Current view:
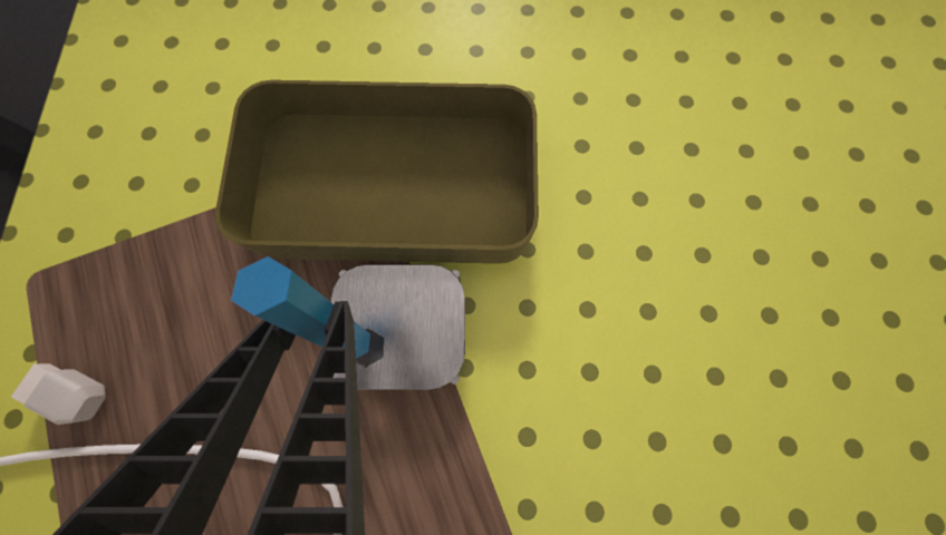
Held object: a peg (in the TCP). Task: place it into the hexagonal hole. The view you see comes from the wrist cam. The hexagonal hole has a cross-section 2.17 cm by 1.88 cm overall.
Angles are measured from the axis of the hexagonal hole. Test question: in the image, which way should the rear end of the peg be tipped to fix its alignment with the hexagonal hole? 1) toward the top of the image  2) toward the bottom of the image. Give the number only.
2
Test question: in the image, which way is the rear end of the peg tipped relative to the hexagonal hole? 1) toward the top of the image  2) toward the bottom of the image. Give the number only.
1
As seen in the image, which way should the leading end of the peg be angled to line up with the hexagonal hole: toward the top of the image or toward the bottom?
top
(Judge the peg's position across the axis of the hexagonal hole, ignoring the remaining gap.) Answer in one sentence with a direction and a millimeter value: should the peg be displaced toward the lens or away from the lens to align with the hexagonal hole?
It should be displaced 6.5 mm toward the lens.
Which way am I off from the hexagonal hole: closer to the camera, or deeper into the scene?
Deeper into the scene.
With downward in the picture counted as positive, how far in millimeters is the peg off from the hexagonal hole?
-2.0 mm
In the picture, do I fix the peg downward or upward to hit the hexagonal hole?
Fix it downward in the picture.
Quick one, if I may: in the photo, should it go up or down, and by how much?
Down, 2.0 mm
